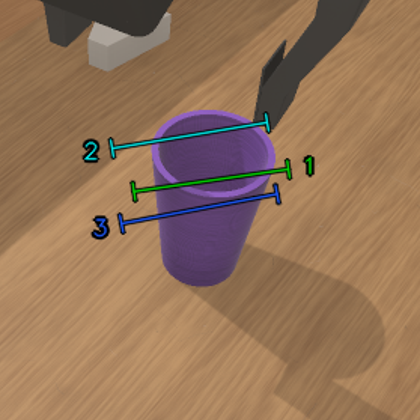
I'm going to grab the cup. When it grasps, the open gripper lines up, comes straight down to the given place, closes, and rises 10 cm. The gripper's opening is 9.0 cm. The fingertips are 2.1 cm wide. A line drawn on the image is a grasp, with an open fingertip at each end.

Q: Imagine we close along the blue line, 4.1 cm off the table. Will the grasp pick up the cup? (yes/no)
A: yes
